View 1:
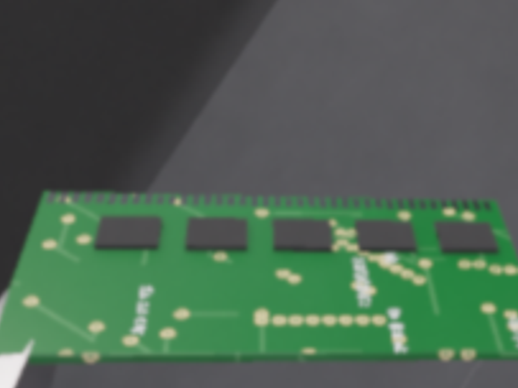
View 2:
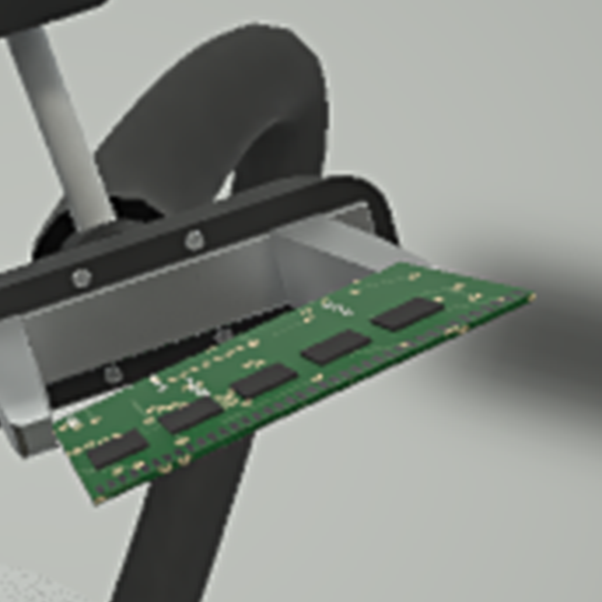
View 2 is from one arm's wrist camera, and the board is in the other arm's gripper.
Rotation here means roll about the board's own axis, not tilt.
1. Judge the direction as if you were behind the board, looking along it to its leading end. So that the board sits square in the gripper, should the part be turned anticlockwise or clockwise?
Anticlockwise

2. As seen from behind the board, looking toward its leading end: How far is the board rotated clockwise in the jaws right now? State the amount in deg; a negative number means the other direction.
5
